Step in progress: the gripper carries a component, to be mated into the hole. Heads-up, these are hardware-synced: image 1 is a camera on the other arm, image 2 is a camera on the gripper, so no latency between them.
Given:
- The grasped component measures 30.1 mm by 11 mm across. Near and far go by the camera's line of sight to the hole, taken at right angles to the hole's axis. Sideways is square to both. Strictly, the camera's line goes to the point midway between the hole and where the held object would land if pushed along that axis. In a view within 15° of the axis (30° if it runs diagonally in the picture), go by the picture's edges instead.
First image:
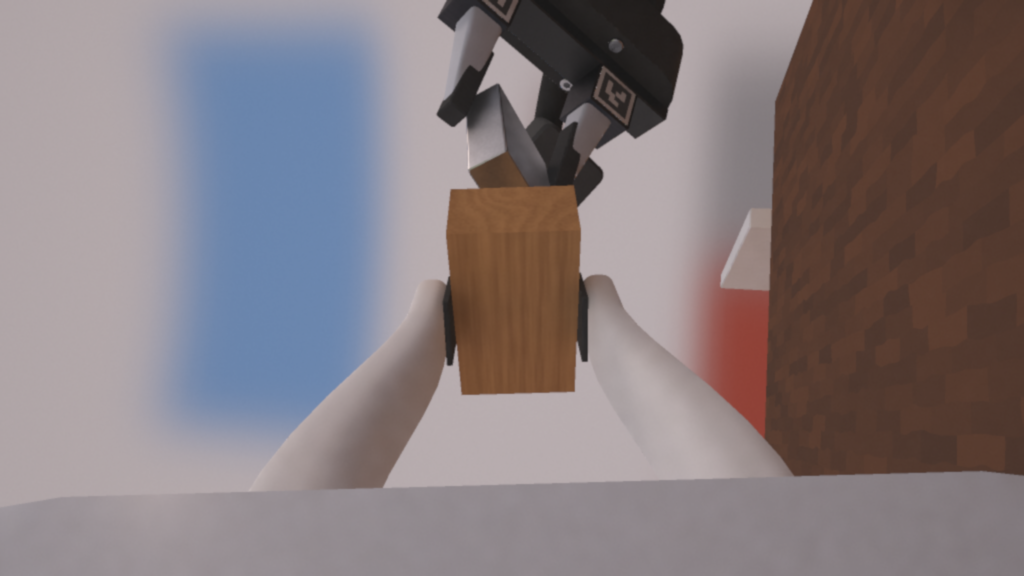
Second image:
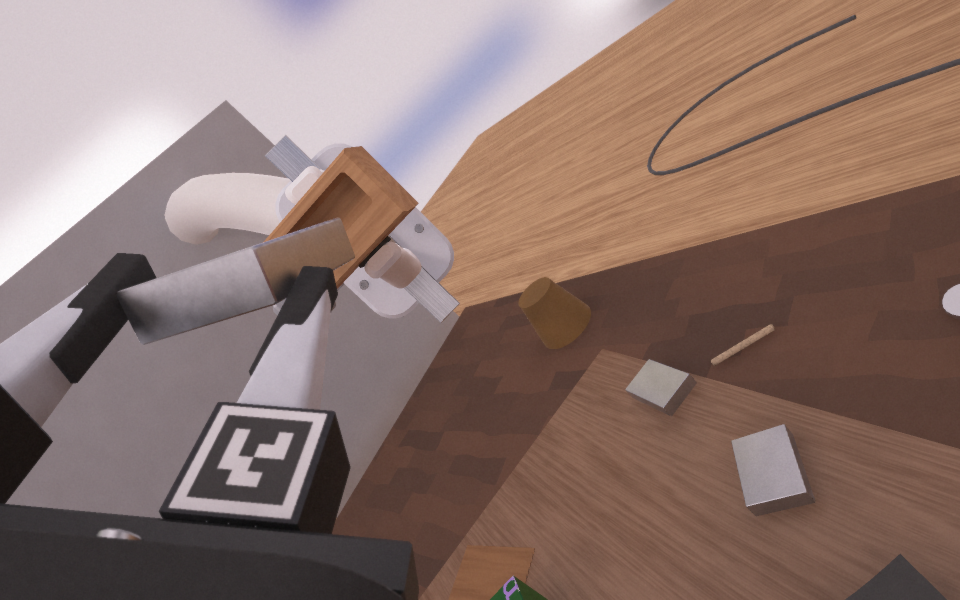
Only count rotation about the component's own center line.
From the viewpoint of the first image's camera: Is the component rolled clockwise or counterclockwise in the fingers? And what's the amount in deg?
clockwise, 21.4°

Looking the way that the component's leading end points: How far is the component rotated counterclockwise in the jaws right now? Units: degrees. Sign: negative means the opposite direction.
21.4

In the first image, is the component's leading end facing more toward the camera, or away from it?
toward

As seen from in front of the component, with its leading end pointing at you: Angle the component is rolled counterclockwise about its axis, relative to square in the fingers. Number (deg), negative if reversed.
-21.4

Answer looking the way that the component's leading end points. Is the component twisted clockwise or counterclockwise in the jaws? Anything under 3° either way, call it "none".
counterclockwise
